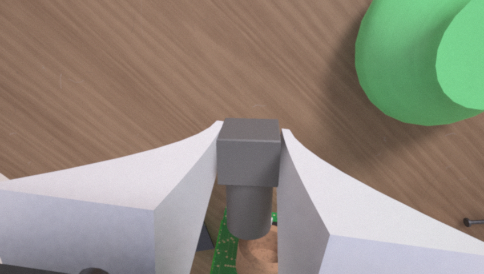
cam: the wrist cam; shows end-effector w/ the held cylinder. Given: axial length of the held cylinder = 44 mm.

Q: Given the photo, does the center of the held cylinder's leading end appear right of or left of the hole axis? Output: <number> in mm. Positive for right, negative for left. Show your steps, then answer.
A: Leading end at [249, 223], hole at [268, 245]
Gap along the axis ≈ 9.9 mm
Pushed straight in, it lands at [246, 241]
Its miss has a component of 22.8 px left
Scale that way ≈ 2.28 px/mm
Offset = 22.8 / 2.28 = 10.0 mm
Answer: -10.0
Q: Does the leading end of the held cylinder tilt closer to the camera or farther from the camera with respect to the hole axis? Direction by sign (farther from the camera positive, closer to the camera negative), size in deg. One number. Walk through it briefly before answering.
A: If it were straight, the held cylinder would be seen about 50° from end-on
It's seen about 48° from end-on
Its back end leans 50 - 48 = 2° closer to the camera, so its leading end points farther from the camera
Answer: 2
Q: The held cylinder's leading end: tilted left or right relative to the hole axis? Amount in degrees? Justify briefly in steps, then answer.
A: Leading end at [249, 223]
30 mm back along its center line: [249, 162]
If it were straight, that would be at [257, 162]
The difference has a component of 7.7 px left
At about 2.59 px/mm, that's 7.7 / 2.59 = 3.0 mm
Its back end leans asin(3.0 / 30) = 6° that way, so its leading end points right
Answer: 6 deg right
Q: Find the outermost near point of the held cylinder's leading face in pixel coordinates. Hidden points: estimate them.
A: [245, 239]
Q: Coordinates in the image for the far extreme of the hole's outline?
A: [270, 230]
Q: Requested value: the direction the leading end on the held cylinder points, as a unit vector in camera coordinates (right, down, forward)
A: [0.00, 0.92, 0.40]
